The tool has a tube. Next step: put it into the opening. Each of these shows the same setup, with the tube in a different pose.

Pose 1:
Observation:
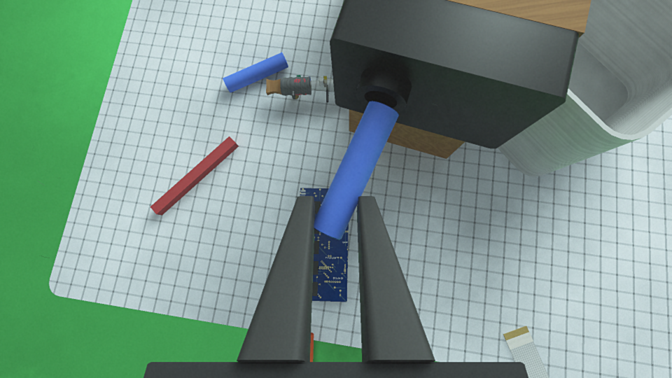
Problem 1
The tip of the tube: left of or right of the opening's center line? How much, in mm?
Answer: right, 2.0 mm
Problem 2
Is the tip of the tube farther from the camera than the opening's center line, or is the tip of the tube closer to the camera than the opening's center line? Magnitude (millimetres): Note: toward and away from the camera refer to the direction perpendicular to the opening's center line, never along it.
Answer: farther, 1.5 mm
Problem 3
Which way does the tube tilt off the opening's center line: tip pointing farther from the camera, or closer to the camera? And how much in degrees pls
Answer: closer, 9°
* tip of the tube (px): (383, 109)
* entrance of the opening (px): (380, 100)
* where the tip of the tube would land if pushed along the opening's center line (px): (385, 103)

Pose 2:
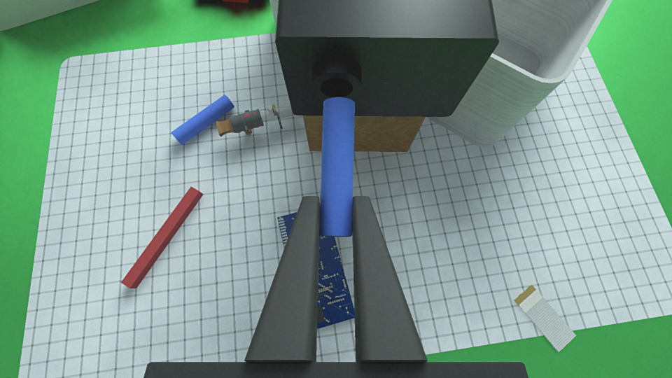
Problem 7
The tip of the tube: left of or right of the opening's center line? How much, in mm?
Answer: right, 1.0 mm
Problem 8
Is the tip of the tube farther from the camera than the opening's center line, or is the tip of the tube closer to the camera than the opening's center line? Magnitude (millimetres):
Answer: farther, 2.6 mm
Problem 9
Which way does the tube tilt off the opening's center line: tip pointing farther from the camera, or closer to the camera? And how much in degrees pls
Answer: closer, 12°
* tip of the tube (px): (339, 103)
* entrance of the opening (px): (336, 88)
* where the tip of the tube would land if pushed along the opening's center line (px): (339, 92)

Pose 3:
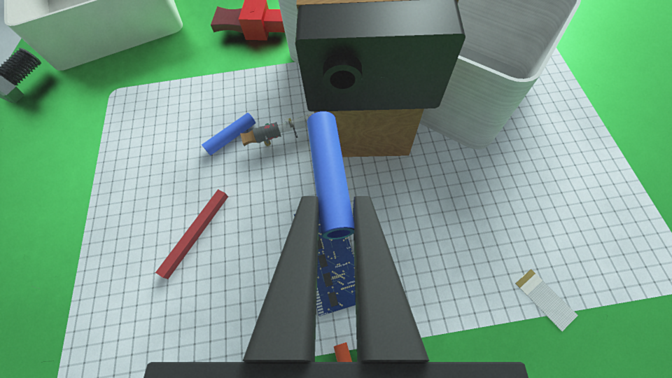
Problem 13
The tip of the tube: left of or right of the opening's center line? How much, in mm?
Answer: left, 9.4 mm
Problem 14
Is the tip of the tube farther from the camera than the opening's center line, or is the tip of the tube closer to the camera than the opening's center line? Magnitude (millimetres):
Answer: closer, 7.5 mm
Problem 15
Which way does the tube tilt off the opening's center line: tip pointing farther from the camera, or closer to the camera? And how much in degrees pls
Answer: farther, 2°
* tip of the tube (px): (321, 121)
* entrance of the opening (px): (342, 80)
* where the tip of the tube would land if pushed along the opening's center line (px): (322, 67)

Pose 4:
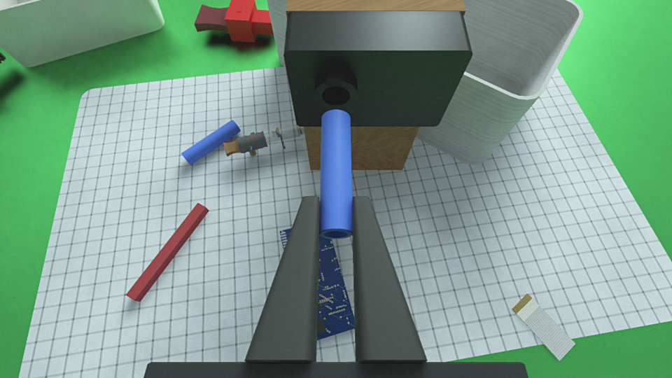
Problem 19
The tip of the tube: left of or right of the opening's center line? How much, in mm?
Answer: 0.0 mm
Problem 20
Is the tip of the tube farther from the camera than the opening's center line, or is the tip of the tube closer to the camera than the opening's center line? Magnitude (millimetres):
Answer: 0.0 mm
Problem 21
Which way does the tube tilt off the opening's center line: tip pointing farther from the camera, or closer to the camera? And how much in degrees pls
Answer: 0°
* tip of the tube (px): (335, 118)
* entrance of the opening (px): (336, 96)
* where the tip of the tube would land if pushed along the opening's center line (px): (335, 96)

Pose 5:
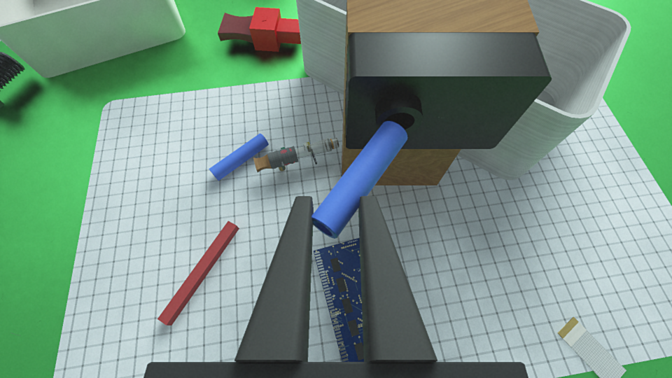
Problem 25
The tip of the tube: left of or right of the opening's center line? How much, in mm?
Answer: left, 2.3 mm
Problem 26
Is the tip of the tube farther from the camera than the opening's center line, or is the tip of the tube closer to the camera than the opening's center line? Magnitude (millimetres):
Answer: farther, 1.4 mm
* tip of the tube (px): (394, 132)
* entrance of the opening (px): (399, 122)
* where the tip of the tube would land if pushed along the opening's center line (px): (393, 125)
